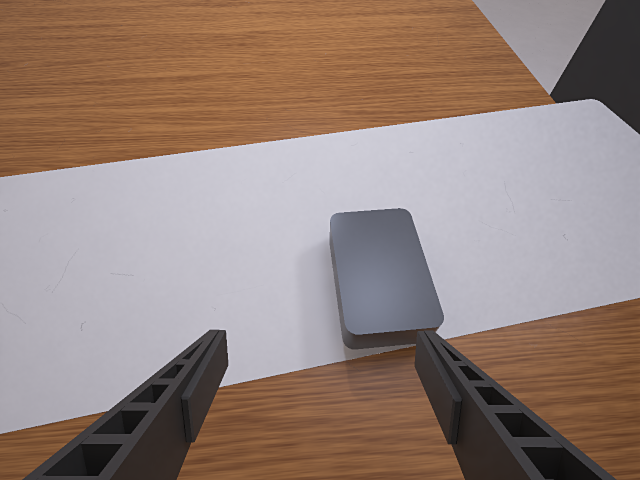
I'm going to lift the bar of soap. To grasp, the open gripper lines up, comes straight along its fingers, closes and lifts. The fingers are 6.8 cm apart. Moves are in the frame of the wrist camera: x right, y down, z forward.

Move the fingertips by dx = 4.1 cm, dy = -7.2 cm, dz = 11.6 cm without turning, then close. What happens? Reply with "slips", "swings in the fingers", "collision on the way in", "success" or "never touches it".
never touches it

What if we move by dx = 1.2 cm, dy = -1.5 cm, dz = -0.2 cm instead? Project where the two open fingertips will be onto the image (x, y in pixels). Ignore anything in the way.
(260, 307) and (451, 308)

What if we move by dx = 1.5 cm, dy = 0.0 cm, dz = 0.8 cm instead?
(271, 340) and (447, 341)
